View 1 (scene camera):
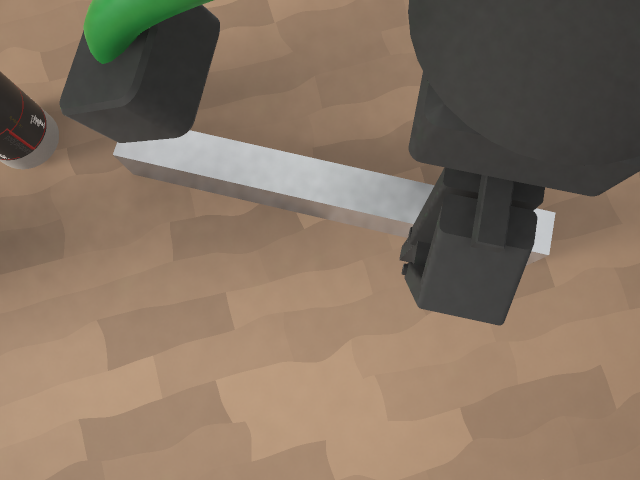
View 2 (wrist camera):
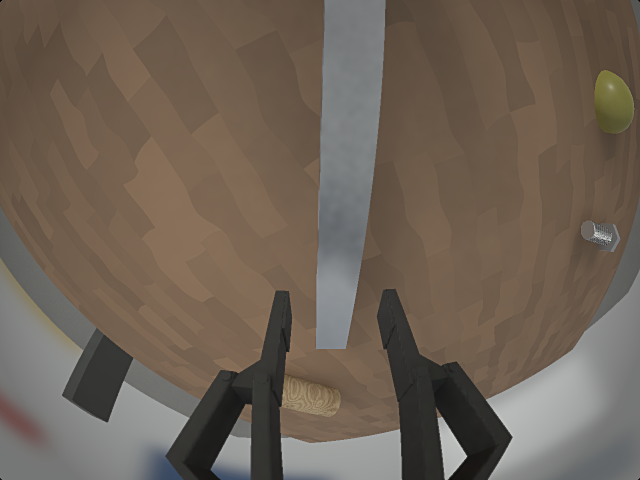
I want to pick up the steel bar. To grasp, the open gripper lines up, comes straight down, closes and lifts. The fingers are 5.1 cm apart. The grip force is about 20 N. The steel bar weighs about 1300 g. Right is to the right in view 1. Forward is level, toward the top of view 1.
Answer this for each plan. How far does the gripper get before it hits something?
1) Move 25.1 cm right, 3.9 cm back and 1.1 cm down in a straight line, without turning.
About 17.5 cm
